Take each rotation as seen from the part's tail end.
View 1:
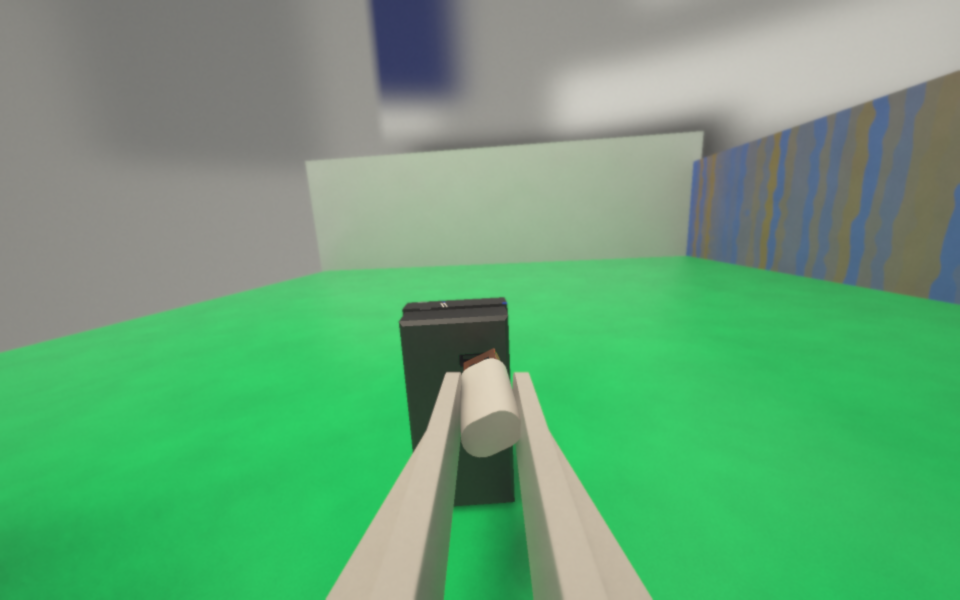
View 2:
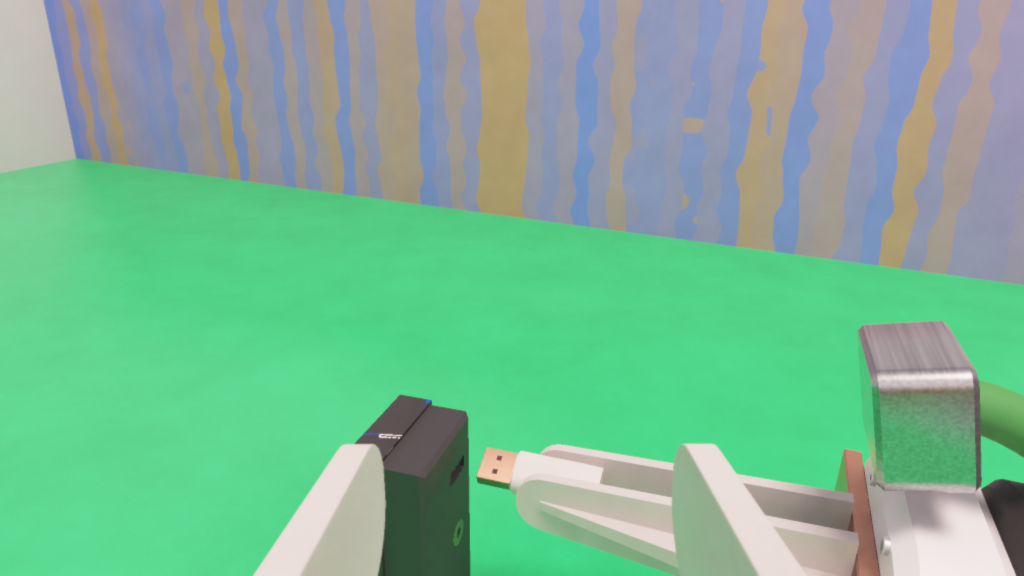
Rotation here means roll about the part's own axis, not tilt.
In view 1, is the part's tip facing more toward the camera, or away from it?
away
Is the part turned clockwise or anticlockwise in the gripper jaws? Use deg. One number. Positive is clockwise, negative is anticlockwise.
-25.8
